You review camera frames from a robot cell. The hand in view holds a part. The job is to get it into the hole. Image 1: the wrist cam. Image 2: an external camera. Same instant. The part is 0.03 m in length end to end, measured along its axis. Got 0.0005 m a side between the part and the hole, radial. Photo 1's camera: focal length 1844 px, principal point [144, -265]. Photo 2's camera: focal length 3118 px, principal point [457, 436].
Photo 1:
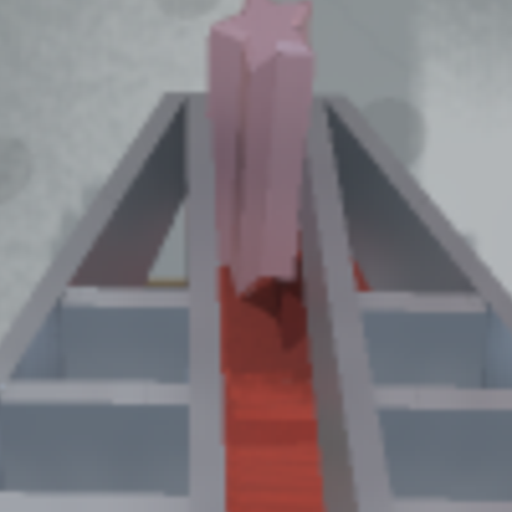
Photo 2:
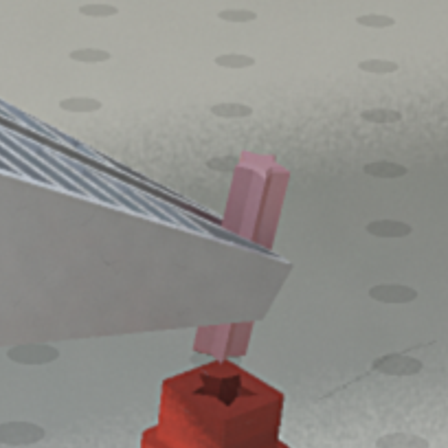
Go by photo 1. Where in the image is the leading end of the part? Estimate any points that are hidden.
[251, 255]
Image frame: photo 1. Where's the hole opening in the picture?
[301, 297]
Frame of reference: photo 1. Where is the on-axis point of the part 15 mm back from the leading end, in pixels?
[258, 147]
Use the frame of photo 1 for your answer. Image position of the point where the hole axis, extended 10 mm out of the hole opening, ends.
[297, 235]
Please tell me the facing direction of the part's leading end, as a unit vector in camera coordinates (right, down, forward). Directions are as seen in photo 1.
[0.00, 0.72, 0.69]
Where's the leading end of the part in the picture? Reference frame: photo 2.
[217, 351]
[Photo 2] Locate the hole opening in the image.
[223, 388]
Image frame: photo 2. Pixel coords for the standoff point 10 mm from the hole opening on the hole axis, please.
[231, 324]
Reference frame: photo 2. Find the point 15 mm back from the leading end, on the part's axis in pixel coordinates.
[239, 257]
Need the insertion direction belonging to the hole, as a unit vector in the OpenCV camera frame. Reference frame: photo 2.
[-0.14, 0.85, 0.50]
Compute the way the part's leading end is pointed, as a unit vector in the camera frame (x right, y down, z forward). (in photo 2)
[-0.24, 0.82, 0.51]
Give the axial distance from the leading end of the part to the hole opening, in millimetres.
3.5
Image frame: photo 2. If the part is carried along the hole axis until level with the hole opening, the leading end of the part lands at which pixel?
[214, 372]
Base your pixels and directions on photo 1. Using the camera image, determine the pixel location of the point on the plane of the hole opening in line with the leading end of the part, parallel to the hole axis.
[253, 276]
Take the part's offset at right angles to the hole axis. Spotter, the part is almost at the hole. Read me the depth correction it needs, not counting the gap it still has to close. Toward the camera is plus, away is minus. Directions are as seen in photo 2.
+4.0 mm
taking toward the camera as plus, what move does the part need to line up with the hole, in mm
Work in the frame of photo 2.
+4.0 mm
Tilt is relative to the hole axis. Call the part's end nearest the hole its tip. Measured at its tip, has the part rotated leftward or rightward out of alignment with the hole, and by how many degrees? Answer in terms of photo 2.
Leftward, 5.6°
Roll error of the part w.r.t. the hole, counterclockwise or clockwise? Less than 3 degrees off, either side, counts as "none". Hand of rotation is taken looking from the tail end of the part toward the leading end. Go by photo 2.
none
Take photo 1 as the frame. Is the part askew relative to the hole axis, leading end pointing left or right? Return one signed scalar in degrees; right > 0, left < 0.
-5.2
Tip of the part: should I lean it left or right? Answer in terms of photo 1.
Right.
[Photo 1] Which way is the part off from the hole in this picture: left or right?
left
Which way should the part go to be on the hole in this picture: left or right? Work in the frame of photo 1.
right
